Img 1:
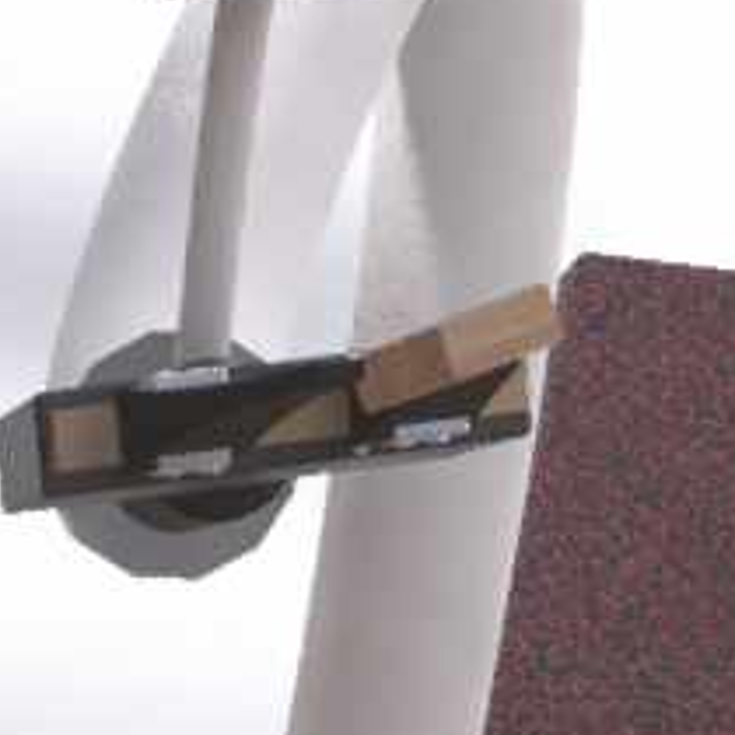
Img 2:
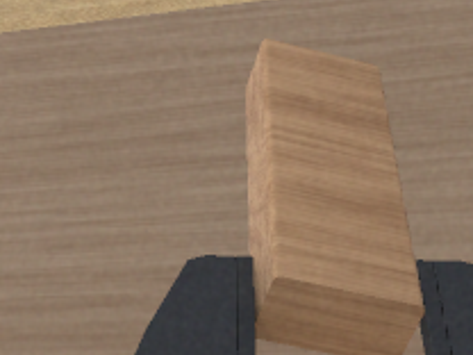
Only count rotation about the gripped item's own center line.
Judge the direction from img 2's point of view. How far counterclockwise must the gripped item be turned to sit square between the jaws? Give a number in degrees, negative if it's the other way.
14

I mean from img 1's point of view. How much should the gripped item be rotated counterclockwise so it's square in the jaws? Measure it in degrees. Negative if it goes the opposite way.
-14

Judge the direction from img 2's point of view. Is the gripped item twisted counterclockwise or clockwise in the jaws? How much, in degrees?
clockwise, 14°

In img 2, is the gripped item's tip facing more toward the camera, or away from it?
away
